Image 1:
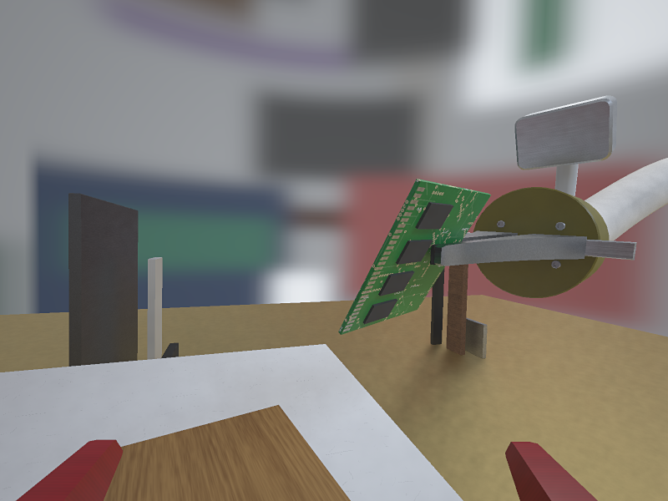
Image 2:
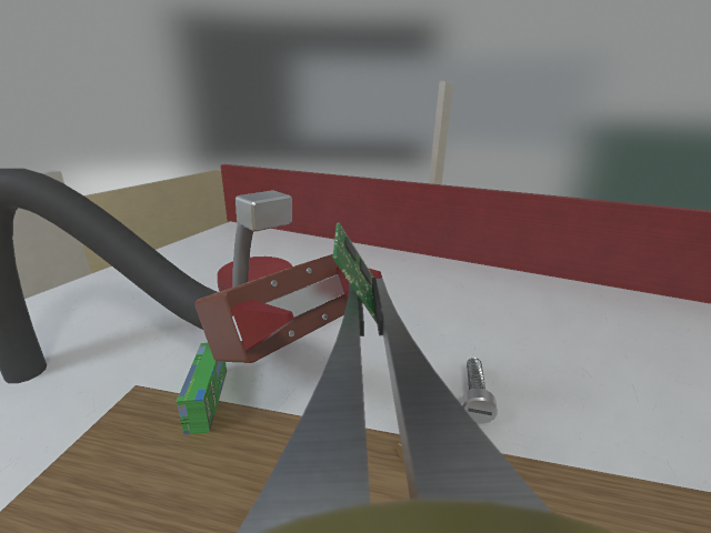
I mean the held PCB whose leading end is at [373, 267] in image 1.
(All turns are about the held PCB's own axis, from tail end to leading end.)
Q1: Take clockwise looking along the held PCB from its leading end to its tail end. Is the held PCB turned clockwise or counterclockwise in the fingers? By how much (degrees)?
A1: Clockwise, 29 degrees
